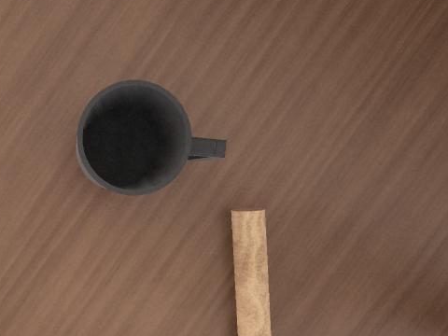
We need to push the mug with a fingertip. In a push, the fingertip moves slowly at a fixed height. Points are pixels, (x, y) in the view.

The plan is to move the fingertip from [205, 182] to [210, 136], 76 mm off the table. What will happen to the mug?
It slides, and turns counterclockwise by about 20° (seen from above).
